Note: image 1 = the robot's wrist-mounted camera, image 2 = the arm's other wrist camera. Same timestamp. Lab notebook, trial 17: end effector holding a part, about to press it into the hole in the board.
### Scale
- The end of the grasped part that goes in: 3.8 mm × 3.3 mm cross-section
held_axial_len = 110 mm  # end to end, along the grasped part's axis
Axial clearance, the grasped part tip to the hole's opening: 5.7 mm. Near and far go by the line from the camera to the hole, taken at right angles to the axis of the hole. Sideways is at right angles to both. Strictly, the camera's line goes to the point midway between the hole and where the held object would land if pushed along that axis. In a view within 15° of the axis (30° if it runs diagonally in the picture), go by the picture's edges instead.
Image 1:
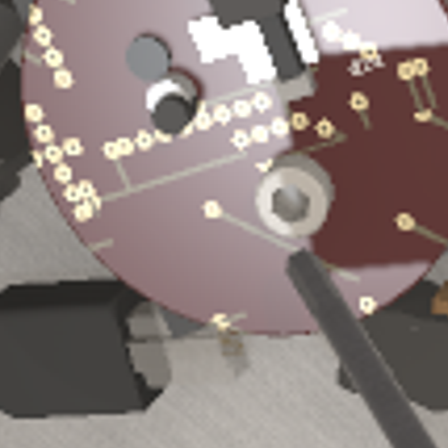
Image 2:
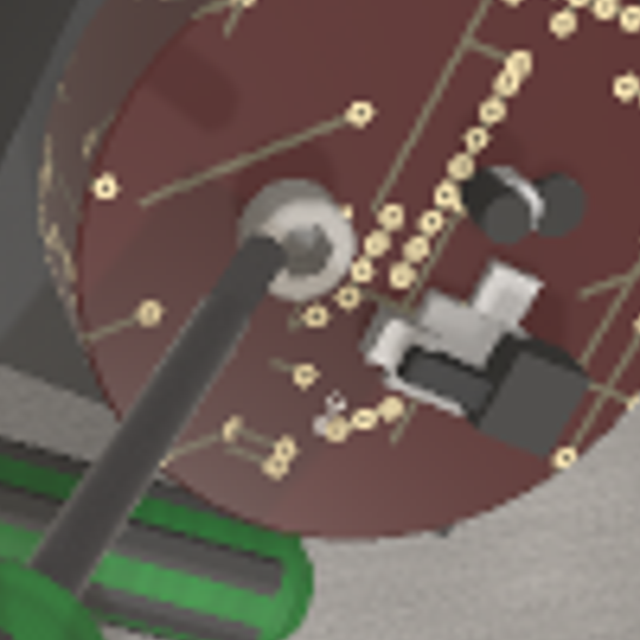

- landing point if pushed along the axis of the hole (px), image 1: (308, 246)
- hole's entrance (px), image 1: (290, 204)
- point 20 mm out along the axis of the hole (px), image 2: (369, 346)
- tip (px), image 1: (301, 262)
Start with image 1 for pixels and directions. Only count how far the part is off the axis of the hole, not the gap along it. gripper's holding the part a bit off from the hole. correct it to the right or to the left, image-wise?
to the left
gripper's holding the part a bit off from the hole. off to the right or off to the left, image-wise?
to the right
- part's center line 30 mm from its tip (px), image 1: (400, 424)
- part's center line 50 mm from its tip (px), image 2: (23, 624)
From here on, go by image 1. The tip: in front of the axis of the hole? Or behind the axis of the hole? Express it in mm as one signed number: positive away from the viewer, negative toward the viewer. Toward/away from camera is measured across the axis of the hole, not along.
3.3
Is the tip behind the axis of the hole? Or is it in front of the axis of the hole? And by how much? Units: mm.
behind, 3.3 mm
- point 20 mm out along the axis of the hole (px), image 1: (261, 263)
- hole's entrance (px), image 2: (304, 252)
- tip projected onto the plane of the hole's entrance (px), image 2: (247, 229)
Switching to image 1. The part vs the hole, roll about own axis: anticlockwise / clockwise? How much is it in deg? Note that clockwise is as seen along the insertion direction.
Unclear from this view: somewhere between 13° clockwise and 16° anticlockwise. I'd look again from closer, or from another side.
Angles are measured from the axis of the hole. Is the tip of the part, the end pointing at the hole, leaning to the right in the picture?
No
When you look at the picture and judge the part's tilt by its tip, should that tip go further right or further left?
The tip should go further right.
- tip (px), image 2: (263, 254)
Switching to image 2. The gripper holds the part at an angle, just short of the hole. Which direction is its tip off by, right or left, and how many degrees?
Right, 27 degrees
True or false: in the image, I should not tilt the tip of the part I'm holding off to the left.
False
